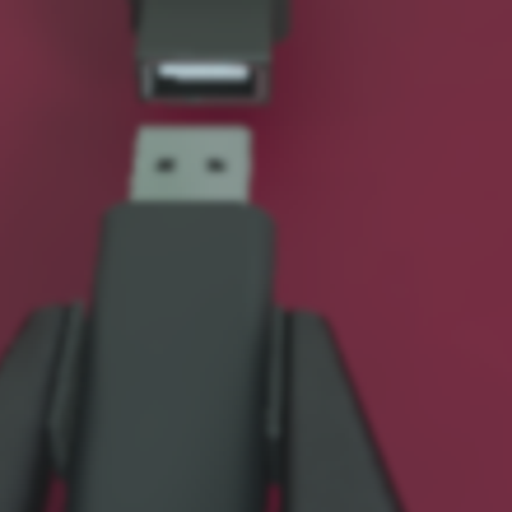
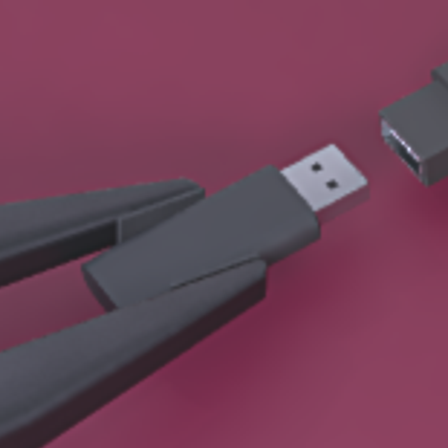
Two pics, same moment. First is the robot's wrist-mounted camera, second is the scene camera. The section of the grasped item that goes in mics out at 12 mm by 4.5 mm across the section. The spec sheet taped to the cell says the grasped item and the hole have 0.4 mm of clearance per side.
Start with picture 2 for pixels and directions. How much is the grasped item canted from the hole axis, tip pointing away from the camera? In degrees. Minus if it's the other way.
0
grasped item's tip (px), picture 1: (195, 141)
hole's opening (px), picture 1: (202, 82)
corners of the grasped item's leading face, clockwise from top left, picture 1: (138, 126), (251, 127), (252, 156), (141, 155)
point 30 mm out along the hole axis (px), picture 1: (185, 287)
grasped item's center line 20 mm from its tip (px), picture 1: (183, 284)
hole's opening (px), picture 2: (402, 149)
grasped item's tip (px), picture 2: (352, 170)
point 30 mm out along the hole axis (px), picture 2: (262, 224)
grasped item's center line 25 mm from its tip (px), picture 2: (234, 233)
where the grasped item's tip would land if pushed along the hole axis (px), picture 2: (401, 144)
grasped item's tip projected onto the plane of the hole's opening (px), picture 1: (201, 75)
